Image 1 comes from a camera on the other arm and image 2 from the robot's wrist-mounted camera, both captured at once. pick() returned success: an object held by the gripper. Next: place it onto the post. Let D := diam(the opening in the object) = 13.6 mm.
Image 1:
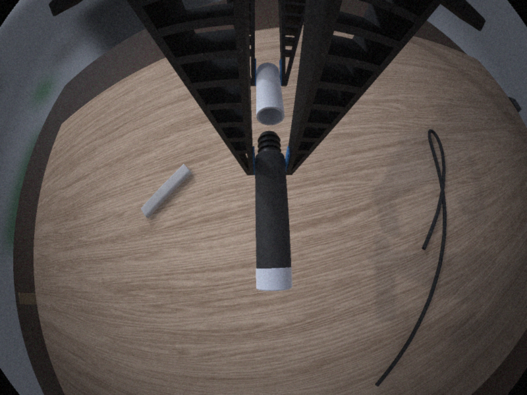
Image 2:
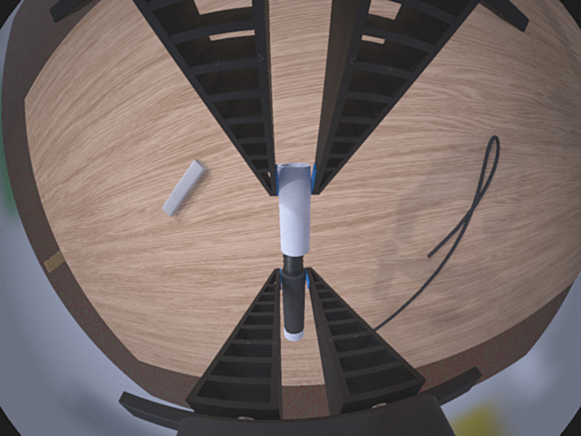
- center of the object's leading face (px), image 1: (270, 116)
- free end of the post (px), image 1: (268, 136)
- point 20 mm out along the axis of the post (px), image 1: (267, 112)
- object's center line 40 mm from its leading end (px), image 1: (267, 76)
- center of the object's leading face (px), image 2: (295, 249)
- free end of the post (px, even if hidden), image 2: (293, 251)
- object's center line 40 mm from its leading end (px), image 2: (294, 178)
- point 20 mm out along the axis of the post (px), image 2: (292, 221)
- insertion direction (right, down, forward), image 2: [0.02, 0.93, 0.37]
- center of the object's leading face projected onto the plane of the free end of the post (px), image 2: (295, 259)
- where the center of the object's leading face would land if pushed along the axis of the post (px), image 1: (271, 126)
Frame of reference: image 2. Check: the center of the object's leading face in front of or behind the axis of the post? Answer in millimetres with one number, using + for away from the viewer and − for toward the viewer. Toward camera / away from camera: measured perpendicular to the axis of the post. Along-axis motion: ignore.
-9
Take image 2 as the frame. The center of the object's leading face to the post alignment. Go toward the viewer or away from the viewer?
away
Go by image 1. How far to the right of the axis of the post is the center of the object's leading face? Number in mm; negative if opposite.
2
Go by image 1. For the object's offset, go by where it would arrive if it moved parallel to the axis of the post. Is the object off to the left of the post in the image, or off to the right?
It's off to the right.
